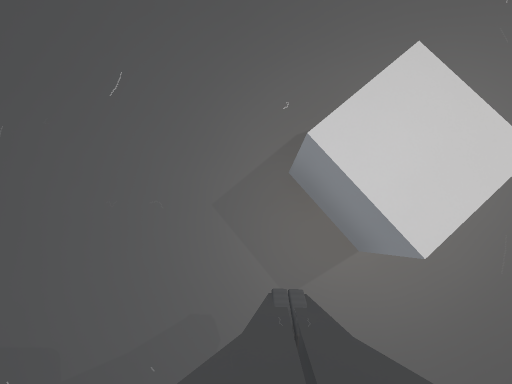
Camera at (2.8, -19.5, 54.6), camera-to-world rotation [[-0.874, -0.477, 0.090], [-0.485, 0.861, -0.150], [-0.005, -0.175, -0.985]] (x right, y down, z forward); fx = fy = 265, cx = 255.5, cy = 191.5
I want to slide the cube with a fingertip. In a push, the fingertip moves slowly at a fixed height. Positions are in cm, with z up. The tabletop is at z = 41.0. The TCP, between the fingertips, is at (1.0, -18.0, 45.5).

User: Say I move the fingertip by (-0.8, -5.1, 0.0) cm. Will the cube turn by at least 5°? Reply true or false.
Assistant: false

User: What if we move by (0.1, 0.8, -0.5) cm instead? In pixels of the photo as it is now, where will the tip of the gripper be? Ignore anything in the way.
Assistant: (270, 325)

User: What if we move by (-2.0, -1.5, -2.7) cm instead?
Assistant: (338, 282)
